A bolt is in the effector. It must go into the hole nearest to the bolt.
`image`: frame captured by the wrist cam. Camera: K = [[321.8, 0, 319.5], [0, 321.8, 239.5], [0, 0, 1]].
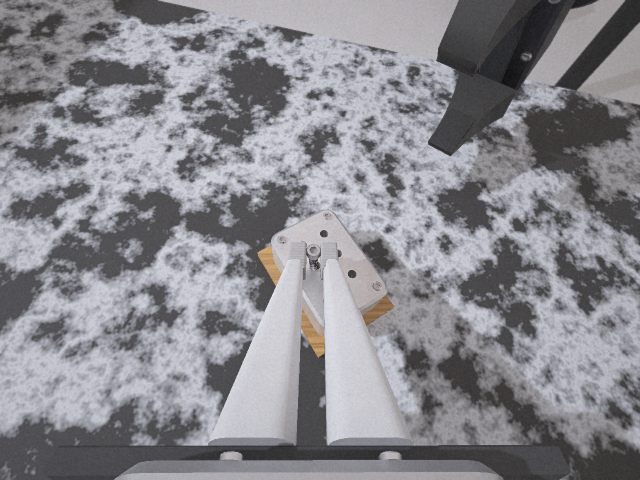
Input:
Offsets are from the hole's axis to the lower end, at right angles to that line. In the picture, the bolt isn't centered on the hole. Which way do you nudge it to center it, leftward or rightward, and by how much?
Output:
Rightward, 1 mm

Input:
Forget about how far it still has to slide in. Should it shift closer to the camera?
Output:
No

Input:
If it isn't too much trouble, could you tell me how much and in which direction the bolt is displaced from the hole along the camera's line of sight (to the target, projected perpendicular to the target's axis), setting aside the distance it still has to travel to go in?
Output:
2 mm toward the camera

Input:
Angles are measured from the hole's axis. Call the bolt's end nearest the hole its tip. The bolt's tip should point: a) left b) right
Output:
a

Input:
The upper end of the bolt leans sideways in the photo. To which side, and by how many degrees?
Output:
Left, 3°
